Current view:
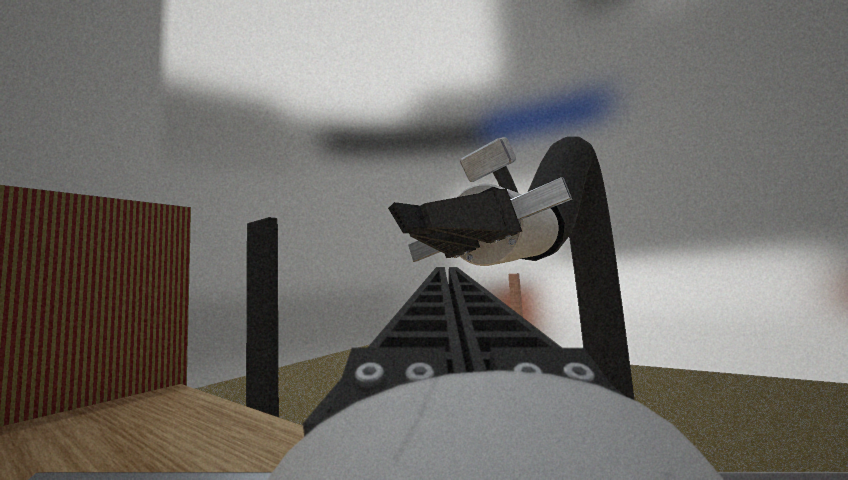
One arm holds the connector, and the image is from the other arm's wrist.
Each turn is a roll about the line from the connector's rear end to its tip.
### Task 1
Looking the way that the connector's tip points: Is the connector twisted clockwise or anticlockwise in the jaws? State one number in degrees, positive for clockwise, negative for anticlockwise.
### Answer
15
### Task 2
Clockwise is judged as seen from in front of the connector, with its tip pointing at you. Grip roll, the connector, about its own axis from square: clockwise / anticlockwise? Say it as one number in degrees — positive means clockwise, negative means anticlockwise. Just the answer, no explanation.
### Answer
-15
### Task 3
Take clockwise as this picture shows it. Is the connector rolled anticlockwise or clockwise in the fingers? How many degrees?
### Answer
Anticlockwise, 15°
